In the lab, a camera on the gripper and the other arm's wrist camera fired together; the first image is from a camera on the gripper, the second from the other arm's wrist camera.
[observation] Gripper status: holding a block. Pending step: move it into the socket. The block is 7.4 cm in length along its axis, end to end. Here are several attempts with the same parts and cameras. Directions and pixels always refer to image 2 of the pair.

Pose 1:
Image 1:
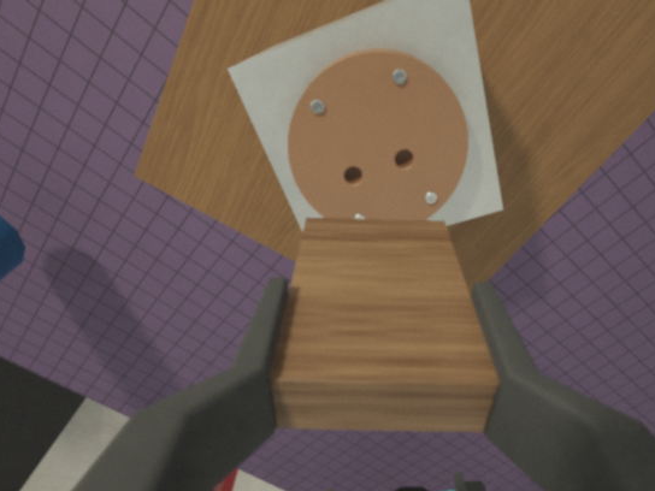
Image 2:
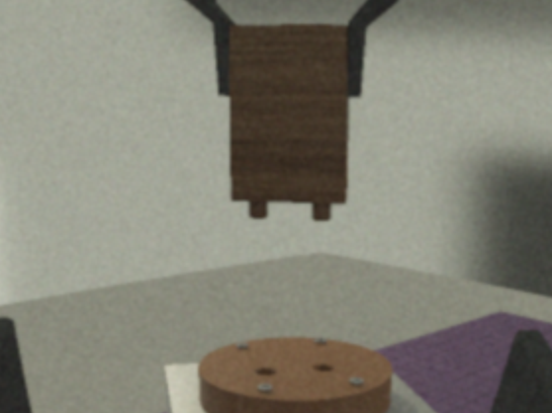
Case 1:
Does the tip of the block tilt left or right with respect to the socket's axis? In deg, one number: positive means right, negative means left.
-1
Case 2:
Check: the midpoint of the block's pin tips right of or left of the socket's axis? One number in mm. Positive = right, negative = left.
-3
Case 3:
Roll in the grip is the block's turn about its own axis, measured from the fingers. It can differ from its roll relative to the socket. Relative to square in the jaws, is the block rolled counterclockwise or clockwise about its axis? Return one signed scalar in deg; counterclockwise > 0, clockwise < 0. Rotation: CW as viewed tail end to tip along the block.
0
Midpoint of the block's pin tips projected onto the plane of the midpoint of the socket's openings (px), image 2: [289, 369]
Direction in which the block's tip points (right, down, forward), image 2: [0.00, 0.95, 0.32]

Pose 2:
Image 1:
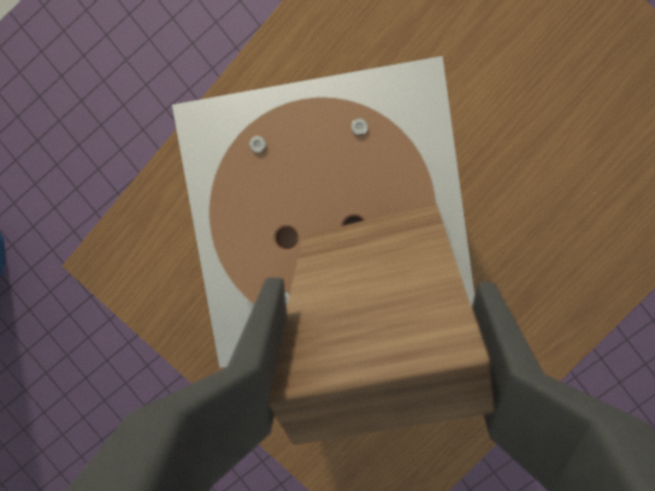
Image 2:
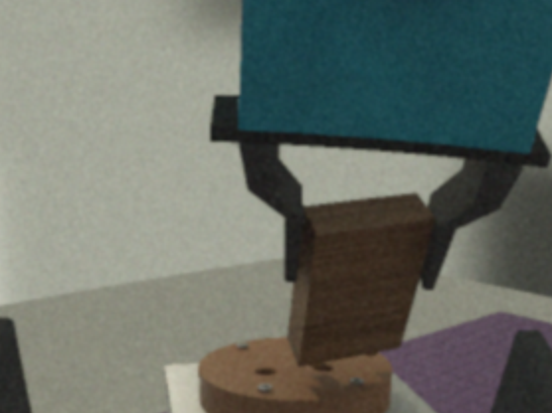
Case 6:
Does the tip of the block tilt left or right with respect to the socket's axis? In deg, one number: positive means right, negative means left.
-5
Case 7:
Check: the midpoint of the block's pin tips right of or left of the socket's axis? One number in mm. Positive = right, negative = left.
19
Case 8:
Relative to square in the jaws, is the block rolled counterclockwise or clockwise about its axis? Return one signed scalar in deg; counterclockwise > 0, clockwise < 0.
17
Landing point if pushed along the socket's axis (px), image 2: [341, 368]
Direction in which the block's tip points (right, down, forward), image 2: [-0.02, 0.67, 0.75]

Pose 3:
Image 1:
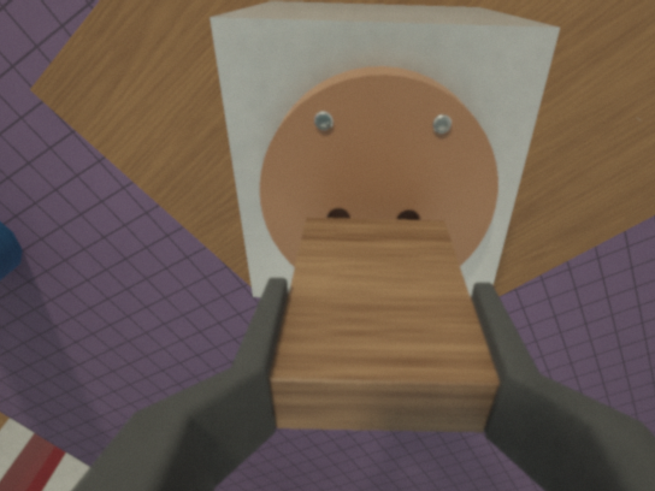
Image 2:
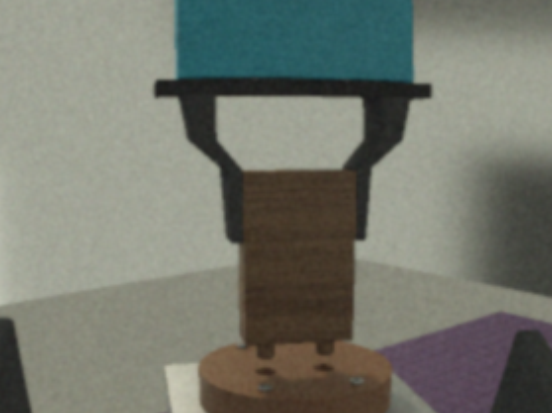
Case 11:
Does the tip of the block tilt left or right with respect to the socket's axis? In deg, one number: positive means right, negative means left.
0
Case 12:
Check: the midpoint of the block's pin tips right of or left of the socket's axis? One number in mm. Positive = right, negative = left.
0
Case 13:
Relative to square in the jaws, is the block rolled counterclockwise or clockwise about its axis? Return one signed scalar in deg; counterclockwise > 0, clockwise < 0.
0
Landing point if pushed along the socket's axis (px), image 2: [295, 369]
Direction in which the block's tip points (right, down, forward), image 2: [0.02, 0.96, 0.28]
